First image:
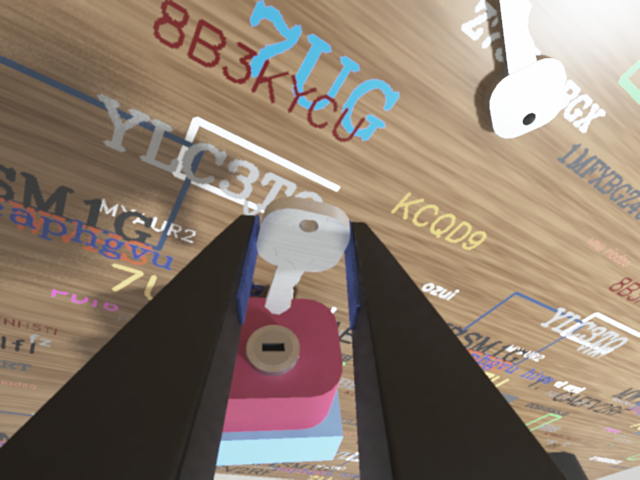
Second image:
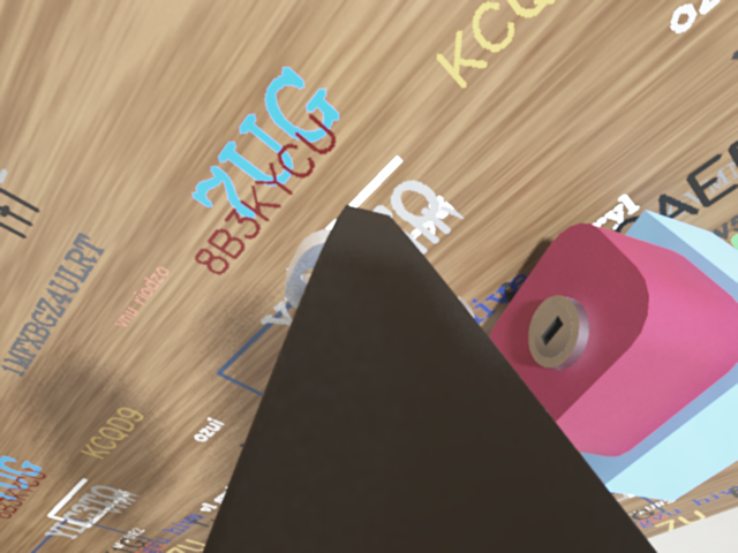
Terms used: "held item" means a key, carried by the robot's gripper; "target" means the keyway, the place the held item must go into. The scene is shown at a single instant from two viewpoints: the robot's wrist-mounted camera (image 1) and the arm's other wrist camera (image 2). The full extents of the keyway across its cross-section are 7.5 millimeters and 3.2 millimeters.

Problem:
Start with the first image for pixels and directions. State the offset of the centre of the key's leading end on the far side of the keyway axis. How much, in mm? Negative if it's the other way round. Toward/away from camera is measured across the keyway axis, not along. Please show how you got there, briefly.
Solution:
The first image: tip at (275, 309), keyway at (273, 347)
The second image: tip at (470, 315), keyway at (551, 330)
Let g be the gap along the axis, d the offset away from the first image's camera, and s the offset to the right in the first image
s ≈ -0.2 mm
In the first image it looks 10.2 mm out along the axis: 0.52 g + 0.85 d = 10.2
In the second image it looks 16.8 mm out along the axis: 0.79 g + 0.48 d - 0.38 s = 16.8
Solving: g = 22.1 mm, d = -1.5 mm
So: -1.5

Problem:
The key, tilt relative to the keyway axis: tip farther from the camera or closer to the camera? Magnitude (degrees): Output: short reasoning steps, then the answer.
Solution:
Tip at (275, 309)
30 mm back along its center line: (300, 243)
If it were straight, that would be at (282, 229)
The difference has a component of 10.6 px closer to the camera
At about 2.89 px/mm, that's 10.6 / 2.89 = 3.7 mm
Its rear end leans asin(3.7 / 30) = 7° that way, so its tip points farther from the camera
So: 7° farther

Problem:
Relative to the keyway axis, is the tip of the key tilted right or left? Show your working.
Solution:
Tip at (275, 309)
30 mm back along its center line: (300, 243)
If it were straight, that would be at (282, 229)
The difference has a component of 18.9 px right
At about 4.42 px/mm, that's 18.9 / 4.42 = 4.3 mm
Its rear end leans asin(4.3 / 30) = 8° that way, so its tip points left
So: left
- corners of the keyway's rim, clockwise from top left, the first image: (262, 343), (284, 343), (284, 351), (261, 351)
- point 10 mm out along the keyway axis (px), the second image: (515, 321)
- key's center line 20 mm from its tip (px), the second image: (393, 293)
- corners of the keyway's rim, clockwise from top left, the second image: (558, 315), (563, 324), (545, 346), (540, 337)
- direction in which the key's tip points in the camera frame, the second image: [0.88, 0.26, 0.39]
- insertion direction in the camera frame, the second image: [0.95, 0.24, 0.22]
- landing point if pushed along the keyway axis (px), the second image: (553, 336)
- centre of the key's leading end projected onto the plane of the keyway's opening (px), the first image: (272, 351)

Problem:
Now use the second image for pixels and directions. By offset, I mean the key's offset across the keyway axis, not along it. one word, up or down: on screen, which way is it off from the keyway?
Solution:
down

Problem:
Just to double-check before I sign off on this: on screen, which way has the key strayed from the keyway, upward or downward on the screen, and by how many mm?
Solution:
Downward, 1.1 mm
